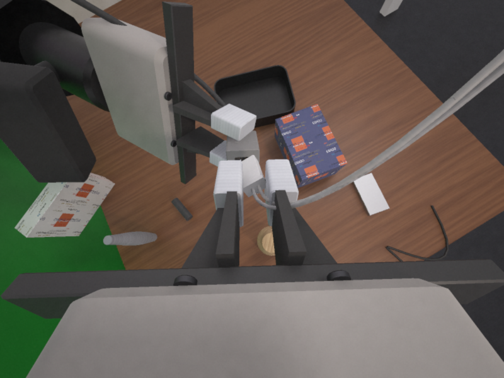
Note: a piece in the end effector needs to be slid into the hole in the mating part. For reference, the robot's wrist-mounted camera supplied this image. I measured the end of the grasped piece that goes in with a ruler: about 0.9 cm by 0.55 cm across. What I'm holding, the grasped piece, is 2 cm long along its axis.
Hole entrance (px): [243, 161]
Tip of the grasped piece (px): [248, 162]
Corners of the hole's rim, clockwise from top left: [234, 157], [251, 156], [251, 165], [235, 166]
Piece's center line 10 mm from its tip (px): [251, 174]
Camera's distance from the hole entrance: 11.4 cm
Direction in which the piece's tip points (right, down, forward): [-0.17, -0.65, 0.74]
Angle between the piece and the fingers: 8 degrees
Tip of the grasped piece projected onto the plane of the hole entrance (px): [247, 150]
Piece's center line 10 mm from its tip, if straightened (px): [249, 174]

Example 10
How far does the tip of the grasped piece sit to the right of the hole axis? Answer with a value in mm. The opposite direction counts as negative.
2.7

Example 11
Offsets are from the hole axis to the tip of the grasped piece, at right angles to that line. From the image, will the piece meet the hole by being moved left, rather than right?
Yes

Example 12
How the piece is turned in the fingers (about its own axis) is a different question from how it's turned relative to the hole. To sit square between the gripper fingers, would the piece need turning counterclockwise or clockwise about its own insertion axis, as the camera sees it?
Clockwise

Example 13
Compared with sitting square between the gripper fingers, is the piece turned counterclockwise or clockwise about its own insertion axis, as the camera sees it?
Counterclockwise

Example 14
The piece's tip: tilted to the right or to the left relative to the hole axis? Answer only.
Left

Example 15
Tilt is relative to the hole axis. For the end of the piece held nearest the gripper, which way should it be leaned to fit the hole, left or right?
left

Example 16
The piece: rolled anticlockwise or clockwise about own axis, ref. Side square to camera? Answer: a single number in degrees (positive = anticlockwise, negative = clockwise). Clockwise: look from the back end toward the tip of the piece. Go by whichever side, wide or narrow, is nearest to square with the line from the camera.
17

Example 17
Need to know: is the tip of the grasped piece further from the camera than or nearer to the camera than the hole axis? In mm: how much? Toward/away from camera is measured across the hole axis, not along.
6.9 mm nearer

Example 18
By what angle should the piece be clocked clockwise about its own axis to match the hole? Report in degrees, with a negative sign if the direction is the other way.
29

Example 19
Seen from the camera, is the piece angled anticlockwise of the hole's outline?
Yes
